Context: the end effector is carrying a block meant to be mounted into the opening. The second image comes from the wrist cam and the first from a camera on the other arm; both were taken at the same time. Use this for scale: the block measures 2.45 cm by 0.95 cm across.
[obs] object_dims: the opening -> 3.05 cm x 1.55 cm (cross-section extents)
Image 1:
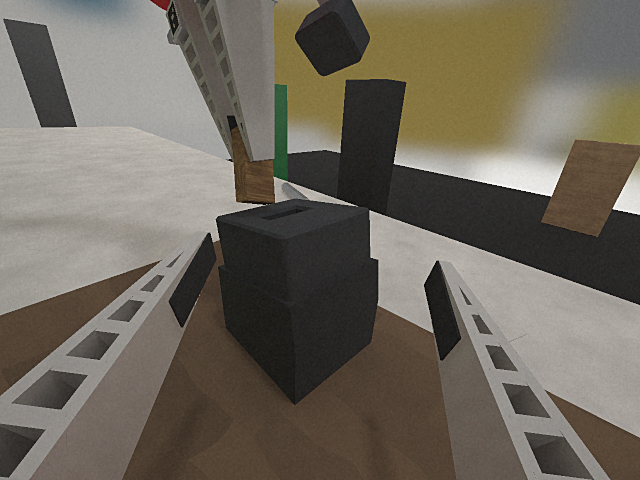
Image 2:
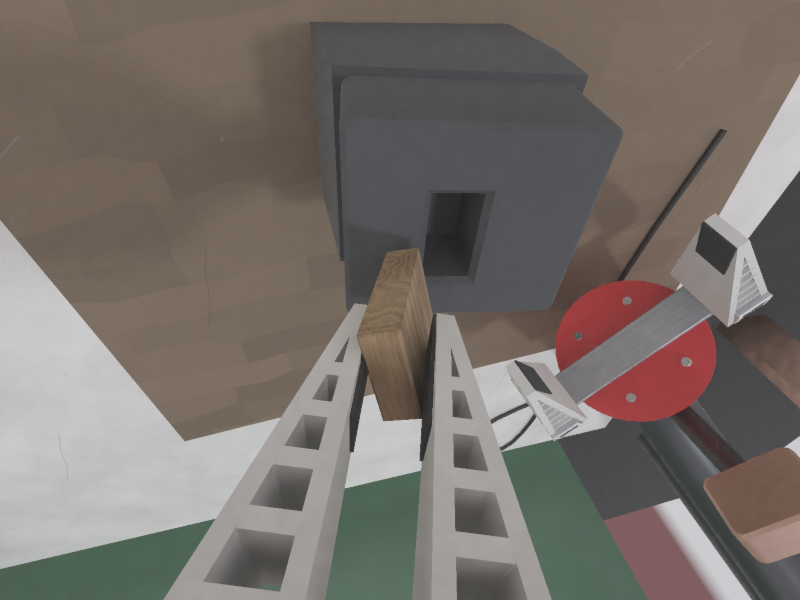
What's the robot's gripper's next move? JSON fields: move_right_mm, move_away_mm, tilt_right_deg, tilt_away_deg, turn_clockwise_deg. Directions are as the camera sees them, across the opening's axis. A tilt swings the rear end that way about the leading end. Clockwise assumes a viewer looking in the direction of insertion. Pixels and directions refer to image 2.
{"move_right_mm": 14.9, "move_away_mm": -7.5, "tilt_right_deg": 9, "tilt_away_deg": 16, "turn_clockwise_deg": 16}
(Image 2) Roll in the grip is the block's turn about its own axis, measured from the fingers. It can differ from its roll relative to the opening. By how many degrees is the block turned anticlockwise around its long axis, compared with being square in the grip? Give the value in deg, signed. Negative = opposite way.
18
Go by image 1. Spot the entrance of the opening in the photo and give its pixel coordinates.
[284, 212]
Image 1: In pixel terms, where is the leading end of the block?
[256, 202]
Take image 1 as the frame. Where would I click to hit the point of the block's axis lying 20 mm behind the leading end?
[254, 170]
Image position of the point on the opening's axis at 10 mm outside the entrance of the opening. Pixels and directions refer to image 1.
[282, 196]
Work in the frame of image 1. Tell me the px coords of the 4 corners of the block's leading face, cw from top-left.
[237, 202], [247, 200], [274, 203], [264, 204]
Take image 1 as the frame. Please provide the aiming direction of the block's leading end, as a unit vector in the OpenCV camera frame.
[0.06, 1.00, 0.01]
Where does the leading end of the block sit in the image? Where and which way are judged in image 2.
[411, 285]
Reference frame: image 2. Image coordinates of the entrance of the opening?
[452, 241]
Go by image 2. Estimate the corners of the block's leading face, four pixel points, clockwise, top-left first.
[389, 252], [417, 248], [431, 316], [405, 319]
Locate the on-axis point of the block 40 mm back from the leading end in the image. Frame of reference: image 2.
[393, 369]
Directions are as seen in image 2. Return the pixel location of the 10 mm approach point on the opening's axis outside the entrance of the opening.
[458, 262]
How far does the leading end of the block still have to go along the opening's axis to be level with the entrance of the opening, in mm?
7 mm
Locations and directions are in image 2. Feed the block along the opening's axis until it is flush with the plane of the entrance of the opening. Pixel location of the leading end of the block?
[409, 271]
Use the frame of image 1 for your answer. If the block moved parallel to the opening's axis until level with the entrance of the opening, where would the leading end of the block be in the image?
[258, 213]
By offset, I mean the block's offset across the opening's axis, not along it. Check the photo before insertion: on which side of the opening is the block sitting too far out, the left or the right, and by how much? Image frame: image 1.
The left, 16 mm
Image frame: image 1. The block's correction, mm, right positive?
16 mm
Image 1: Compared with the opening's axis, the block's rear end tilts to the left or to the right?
right
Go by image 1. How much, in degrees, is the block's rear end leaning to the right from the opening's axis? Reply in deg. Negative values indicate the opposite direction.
4
